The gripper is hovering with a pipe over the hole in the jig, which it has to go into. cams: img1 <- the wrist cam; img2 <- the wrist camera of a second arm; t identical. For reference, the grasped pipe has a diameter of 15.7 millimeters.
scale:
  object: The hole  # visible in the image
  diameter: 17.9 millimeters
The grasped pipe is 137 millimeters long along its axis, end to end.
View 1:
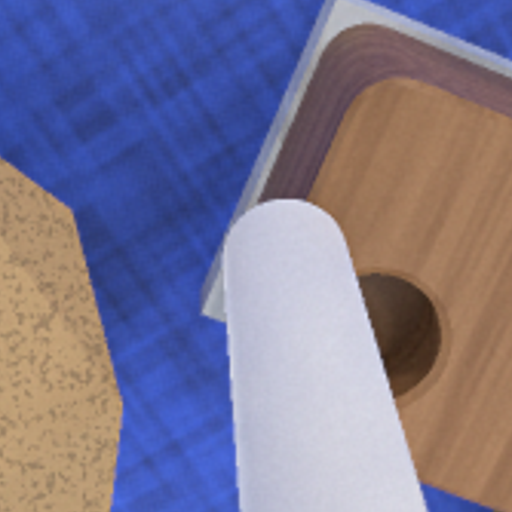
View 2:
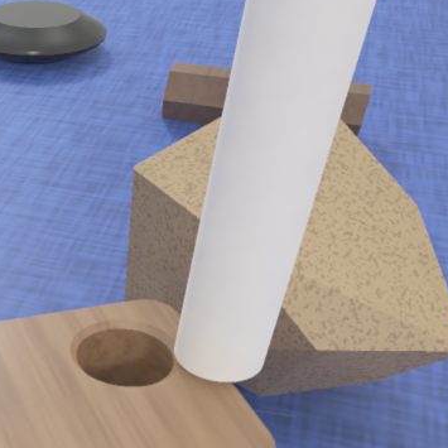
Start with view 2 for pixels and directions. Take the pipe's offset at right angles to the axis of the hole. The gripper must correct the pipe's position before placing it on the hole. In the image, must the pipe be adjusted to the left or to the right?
To the left
